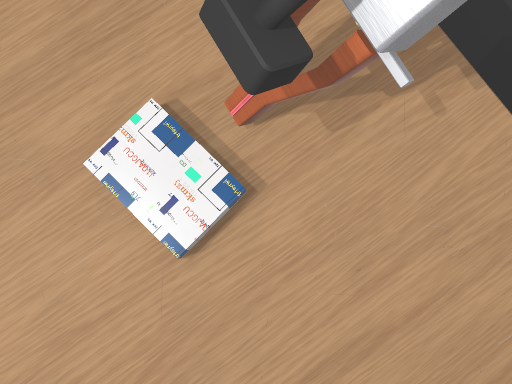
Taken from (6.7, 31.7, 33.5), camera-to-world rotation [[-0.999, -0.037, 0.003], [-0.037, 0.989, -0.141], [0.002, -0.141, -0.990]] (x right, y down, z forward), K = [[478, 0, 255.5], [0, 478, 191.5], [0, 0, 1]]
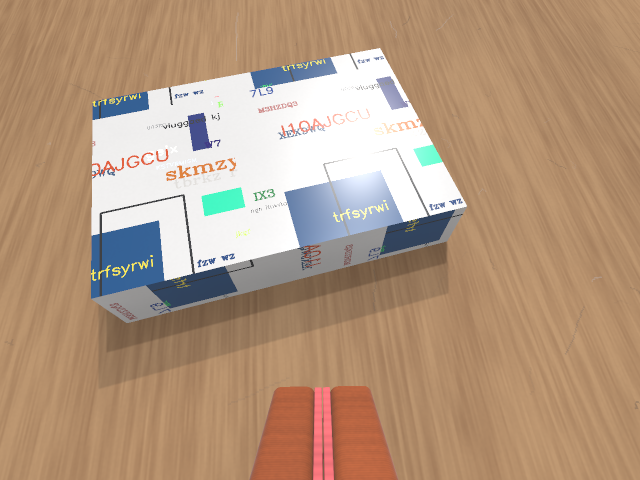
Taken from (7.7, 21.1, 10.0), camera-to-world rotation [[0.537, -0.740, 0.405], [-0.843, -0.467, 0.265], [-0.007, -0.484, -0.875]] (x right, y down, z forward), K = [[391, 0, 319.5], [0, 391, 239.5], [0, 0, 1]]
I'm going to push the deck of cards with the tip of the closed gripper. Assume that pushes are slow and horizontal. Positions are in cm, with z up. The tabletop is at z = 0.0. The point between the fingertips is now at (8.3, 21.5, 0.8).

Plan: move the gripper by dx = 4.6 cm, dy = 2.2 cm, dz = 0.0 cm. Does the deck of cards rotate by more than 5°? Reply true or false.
true

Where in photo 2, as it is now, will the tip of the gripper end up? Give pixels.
(343, 218)

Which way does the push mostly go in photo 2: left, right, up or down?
up

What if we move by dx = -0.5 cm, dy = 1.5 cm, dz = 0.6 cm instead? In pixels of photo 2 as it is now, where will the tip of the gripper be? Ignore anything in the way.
(248, 396)

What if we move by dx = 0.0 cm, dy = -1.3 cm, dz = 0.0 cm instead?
(377, 457)
